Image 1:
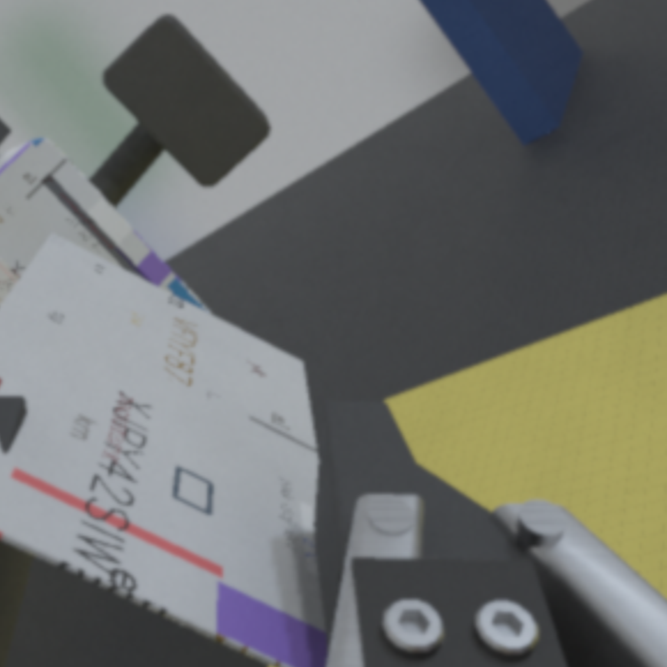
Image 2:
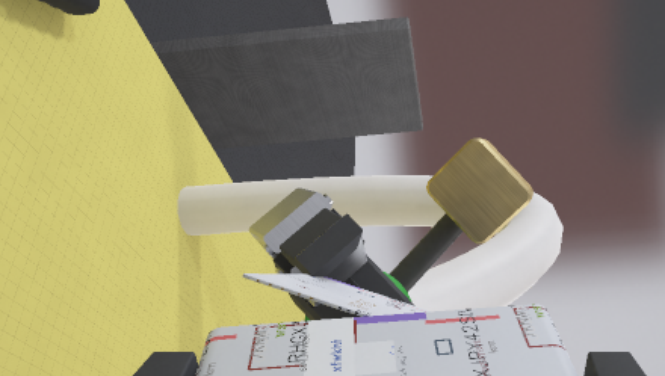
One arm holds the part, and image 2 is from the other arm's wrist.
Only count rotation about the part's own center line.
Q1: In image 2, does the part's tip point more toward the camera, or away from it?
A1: Toward
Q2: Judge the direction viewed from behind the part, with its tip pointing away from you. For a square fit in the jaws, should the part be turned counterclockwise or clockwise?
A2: Counterclockwise
